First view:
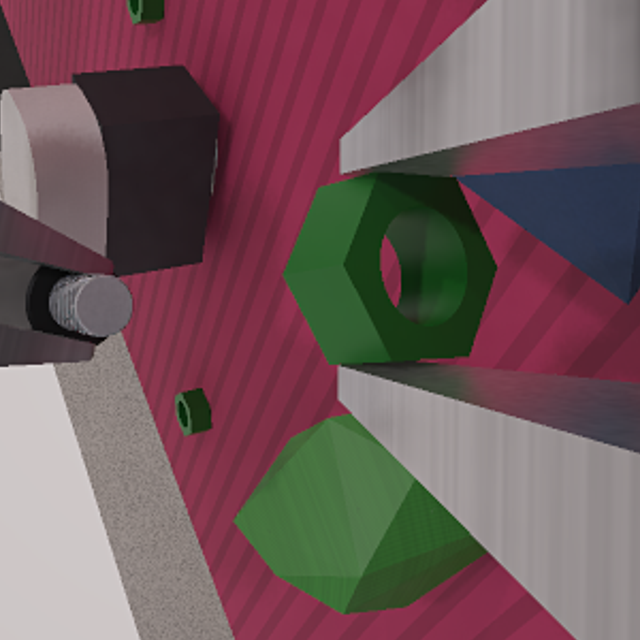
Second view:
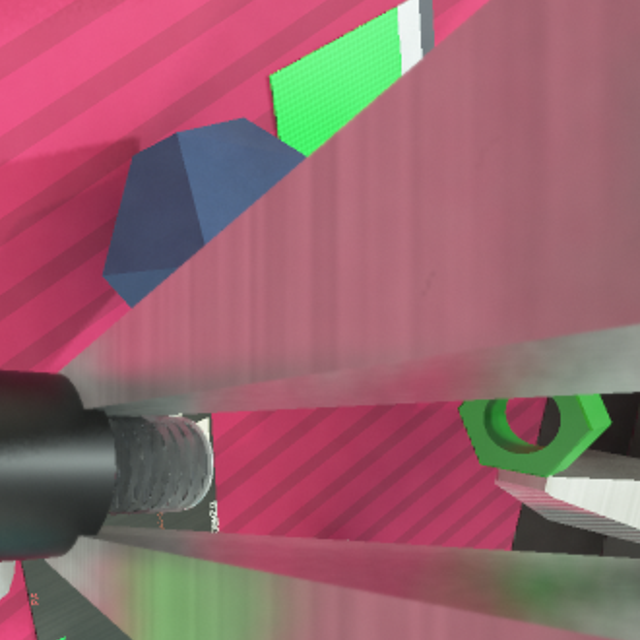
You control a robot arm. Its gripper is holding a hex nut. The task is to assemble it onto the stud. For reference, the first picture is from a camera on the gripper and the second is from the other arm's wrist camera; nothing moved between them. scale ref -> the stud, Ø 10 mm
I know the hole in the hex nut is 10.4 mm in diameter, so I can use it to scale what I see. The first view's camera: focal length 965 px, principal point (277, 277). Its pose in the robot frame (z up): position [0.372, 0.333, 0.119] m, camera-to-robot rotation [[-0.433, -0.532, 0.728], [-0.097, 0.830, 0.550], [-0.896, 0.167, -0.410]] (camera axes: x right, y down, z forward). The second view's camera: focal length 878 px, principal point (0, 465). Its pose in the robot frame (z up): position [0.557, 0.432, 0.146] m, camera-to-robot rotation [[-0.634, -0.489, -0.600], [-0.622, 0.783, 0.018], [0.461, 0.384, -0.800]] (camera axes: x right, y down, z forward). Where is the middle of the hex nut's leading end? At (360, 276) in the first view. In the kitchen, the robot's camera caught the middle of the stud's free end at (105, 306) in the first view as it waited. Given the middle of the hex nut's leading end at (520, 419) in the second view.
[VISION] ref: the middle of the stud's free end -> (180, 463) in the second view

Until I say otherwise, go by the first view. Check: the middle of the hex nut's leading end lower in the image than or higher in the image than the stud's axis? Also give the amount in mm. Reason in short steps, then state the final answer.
Leading end at (360, 276), stud at (105, 306)
Gap along the axis ≈ 70.1 mm
Pushed straight on, it lands at (116, 268)
Its miss has a component of 38.1 px up in the image
Scale that way ≈ 6.38 px/mm
Offset = 38.1 / 6.38 = 6.0 mm
So: 6.0 mm higher

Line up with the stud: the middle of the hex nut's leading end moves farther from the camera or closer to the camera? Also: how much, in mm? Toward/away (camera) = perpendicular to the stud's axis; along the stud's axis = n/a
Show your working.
The first view: leading end at (360, 276), stud at (105, 306)
The second view: leading end at (520, 419), stud at (180, 463)
Let g be the gap along the axis, d the offset away from the first view's camera, and s the offset downward in the first view
s ≈ -6.0 mm
In the first view it looks 22.8 mm out along the axis: 0.31 g + 0.95 d + 0.06 s = 22.8
In the second view it looks 49.3 mm out along the axis: 0.71 g - 0.7 d - 0.1 s = 49.3
Solving: g = 70.1 mm, d = 1.5 mm
So: 1.5 mm closer

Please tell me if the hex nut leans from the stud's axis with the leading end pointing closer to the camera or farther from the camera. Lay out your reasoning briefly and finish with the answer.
Leading end at (360, 276)
10 mm back along its center line: (438, 263)
If it were straight, that would be at (425, 278)
The difference has a component of 12.5 px farther from the camera
At about 9.57 px/mm, that's 12.5 / 9.57 = 1.3 mm
Its back end leans asin(1.3 / 10) = 7° that way, so its leading end points closer to the camera
So: Closer

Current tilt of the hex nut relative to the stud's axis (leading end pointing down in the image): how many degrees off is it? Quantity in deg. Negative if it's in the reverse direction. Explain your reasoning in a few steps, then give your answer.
Leading end at (360, 276)
10 mm back along its center line: (438, 263)
If it were straight, that would be at (425, 278)
The difference has a component of 15.5 px up in the image
At about 11.85 px/mm, that's 15.5 / 11.85 = 1.3 mm
Its back end leans asin(1.3 / 10) = 7° that way, so its leading end points down in the image
So: 7

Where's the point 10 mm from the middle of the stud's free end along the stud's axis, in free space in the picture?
(126, 309)

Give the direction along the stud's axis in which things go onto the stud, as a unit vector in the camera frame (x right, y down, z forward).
[-0.47, -0.02, 0.88]

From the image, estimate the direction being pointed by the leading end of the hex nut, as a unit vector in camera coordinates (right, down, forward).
[-0.59, 0.10, 0.80]

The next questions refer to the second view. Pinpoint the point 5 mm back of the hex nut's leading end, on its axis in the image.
(533, 415)

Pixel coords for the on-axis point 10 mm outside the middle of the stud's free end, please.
(246, 463)

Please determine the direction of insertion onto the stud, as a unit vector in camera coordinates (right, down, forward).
[-0.84, 0.01, -0.55]

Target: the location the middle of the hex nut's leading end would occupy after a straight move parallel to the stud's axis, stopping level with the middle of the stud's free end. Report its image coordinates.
(177, 405)

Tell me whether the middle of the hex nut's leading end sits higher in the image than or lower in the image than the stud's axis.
Higher

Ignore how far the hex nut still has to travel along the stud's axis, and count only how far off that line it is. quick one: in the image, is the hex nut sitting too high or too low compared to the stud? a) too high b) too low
a
